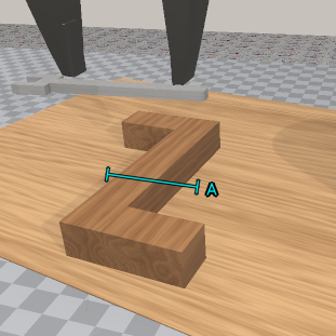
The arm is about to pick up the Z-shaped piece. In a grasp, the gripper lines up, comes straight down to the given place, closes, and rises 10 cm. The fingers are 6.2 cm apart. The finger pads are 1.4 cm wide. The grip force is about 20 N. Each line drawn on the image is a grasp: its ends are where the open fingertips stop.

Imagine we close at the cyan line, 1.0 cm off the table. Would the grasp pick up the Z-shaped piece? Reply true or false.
true
